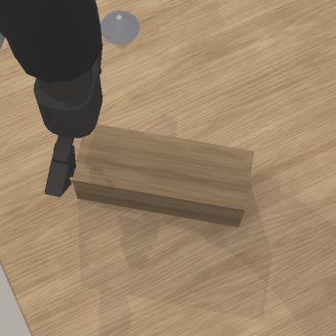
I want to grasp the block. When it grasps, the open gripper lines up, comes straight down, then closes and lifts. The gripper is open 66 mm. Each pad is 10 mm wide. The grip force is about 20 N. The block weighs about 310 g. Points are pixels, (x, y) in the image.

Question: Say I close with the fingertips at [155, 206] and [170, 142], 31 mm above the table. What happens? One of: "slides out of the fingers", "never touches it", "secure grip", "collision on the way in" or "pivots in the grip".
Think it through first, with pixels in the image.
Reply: Way in: clear.
The fingers overlap it by 24 mm from their tips.
Width at the pads: 59 mm
Once gripped, the pads press on it about 5° from head-on.
Weight: about 310 g
Center of mass: [163, 175], 3 mm horizontally from the middle of where it's gripped
The pads can hold that.
Answer: secure grip
